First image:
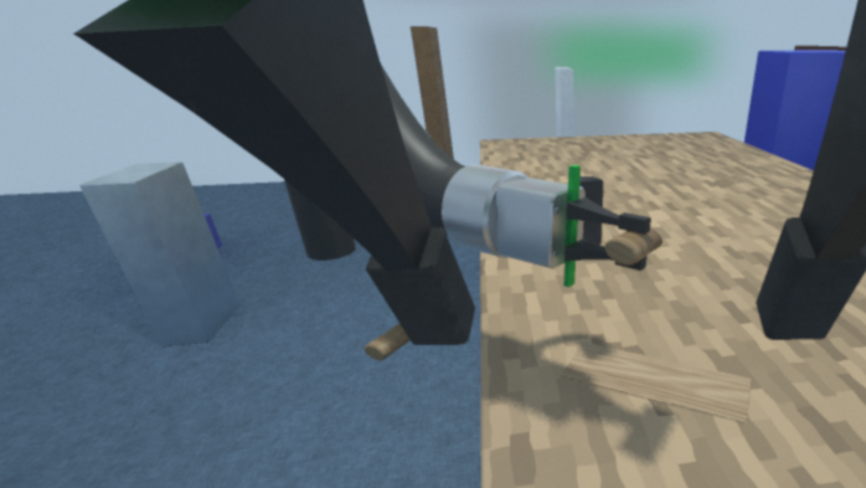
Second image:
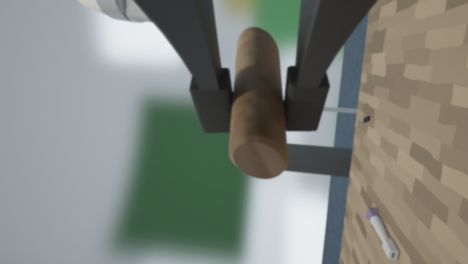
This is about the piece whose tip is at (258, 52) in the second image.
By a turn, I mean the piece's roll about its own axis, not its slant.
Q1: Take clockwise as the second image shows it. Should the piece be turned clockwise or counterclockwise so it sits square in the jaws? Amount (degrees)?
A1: 13 degrees clockwise
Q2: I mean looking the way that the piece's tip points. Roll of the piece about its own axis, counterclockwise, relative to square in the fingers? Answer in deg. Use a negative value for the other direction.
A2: +13
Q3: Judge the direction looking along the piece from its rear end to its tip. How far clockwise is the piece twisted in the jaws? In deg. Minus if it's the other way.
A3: -13
